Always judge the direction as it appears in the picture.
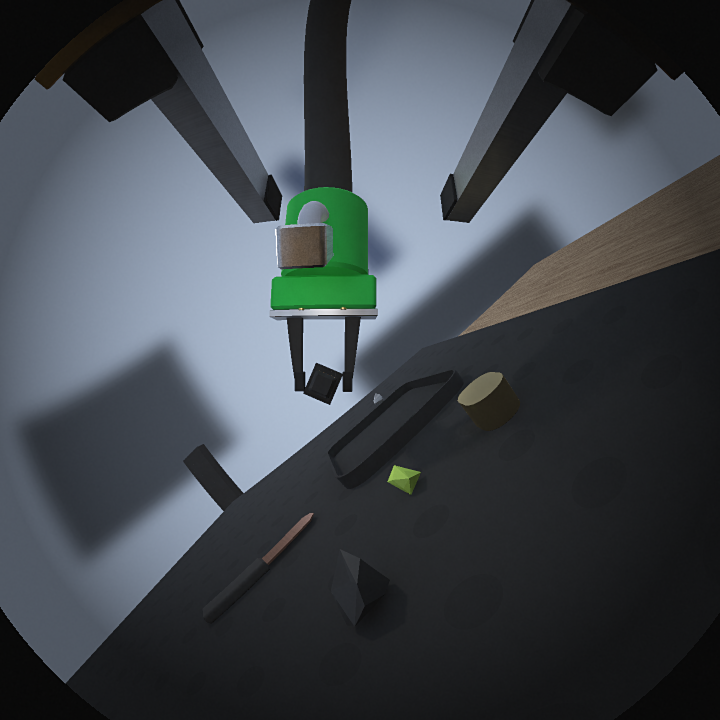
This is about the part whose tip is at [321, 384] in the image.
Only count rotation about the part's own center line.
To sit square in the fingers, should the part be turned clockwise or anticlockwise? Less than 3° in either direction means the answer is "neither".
Anticlockwise
